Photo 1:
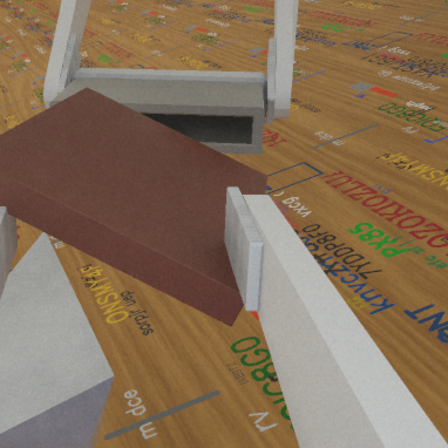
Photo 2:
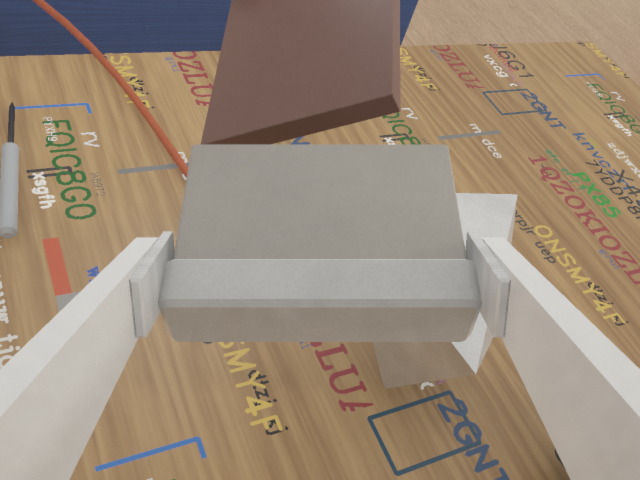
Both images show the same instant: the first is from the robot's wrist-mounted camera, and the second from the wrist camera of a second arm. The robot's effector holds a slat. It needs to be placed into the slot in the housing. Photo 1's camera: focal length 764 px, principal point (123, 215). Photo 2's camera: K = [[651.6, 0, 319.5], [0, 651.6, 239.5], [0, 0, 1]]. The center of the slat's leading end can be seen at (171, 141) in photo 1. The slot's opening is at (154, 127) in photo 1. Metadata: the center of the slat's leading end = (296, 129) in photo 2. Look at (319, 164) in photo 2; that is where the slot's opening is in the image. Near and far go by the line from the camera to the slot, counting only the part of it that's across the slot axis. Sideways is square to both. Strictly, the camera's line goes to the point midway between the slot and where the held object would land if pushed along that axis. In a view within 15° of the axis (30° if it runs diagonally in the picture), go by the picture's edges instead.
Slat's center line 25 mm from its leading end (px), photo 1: (155, 163)
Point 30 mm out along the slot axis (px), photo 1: (140, 158)
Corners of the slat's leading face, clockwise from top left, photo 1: (87, 86), (267, 175), (256, 196), (78, 108)
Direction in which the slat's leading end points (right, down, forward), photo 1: [0.22, -0.30, 0.93]
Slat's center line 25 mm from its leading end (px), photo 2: (303, 62)
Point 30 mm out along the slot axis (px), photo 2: (319, 83)
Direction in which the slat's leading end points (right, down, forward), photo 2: [-0.06, 0.83, -0.55]
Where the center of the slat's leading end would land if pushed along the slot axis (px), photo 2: (294, 165)
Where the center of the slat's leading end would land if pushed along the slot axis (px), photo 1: (176, 129)
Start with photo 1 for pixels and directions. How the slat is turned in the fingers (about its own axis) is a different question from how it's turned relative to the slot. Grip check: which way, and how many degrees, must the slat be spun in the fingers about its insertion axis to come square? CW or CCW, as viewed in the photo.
CCW 24°
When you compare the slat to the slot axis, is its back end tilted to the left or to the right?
Left
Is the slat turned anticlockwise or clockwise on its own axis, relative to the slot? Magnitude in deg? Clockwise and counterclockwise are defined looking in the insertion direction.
23° clockwise
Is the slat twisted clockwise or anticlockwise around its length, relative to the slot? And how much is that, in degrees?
23° clockwise
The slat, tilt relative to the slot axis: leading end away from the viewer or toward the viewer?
Away
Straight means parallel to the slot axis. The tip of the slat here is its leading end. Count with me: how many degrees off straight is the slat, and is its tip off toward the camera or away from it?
2 degrees, away from the camera.
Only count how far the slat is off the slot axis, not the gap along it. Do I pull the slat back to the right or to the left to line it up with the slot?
left
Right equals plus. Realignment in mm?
-6 mm
